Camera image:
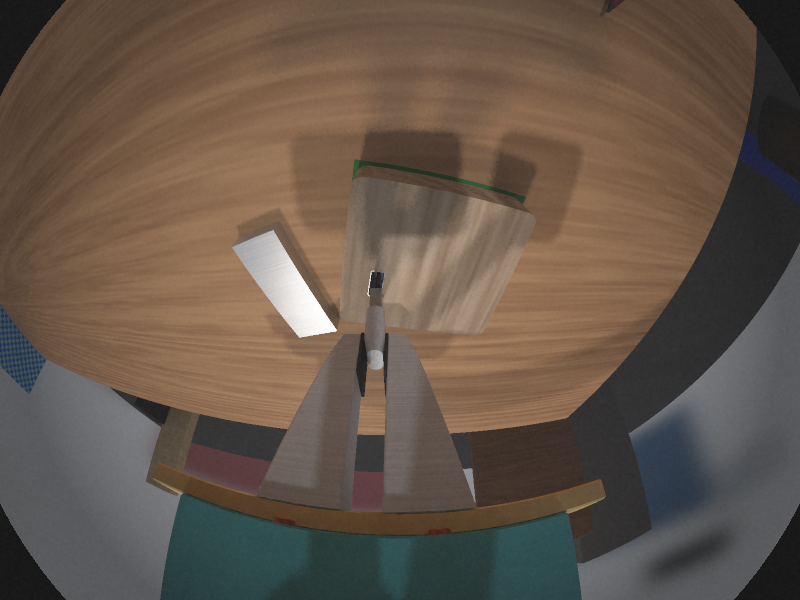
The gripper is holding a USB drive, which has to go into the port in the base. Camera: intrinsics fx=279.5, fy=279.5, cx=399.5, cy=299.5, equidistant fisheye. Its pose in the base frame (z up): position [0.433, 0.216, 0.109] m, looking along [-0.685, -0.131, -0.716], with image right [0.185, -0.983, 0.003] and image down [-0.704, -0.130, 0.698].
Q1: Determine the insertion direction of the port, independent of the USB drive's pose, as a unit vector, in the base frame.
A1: [-0.08, 0.00, -1.00]
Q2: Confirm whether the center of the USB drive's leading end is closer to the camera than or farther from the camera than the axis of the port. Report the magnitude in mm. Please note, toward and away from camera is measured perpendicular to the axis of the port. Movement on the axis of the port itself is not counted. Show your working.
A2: Tip at (376, 298), port at (376, 284)
Gap along the axis ≈ 3.7 mm
Pushed straight in, it lands at (377, 293)
Its miss has a component of 8.6 px farther from the camera
Scale that way ≈ 1.88 px/mm
Offset = 8.6 / 1.88 = 4.6 mm
Answer: farther, 4.6 mm
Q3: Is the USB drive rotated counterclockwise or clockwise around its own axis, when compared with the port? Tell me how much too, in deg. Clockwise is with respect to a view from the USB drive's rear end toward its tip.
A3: counterclockwise, 11°
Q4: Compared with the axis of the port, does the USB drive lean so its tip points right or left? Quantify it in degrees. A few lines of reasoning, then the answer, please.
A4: Tip at (376, 298)
30 mm back along its center line: (375, 357)
If it were straight, that would be at (372, 355)
The difference has a component of 2.8 px right
At about 2.94 px/mm, that's 2.8 / 2.94 = 1.0 mm
Its rear end leans asin(1.0 / 30) = 2° that way, so its tip points left
Answer: left, 2°
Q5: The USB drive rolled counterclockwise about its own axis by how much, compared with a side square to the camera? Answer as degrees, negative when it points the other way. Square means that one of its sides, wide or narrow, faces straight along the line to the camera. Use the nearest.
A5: 4
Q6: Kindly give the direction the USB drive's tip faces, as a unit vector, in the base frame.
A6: [-0.05, 0.03, -1.00]
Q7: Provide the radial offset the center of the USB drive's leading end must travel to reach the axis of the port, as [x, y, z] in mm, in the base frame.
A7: [4.5, 1.0, -0.3]
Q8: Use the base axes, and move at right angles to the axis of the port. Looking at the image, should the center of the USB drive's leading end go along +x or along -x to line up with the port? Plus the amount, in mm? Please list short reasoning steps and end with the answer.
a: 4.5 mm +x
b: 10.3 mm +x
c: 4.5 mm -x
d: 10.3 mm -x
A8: Move right ≈ -0.7 mm, along [0.07, -1.00, -0.01]
Move farther from the camera ≈ -4.6 mm, along [-0.99, -0.07, 0.08]
x: -0.7 × 0.07 + -4.6 × -0.99 = 4.5 mm
Answer: a
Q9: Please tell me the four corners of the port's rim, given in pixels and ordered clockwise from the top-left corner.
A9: (371, 271), (384, 272), (380, 296), (368, 295)
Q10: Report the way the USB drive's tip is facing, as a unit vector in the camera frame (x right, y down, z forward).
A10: [-0.05, -0.67, 0.74]
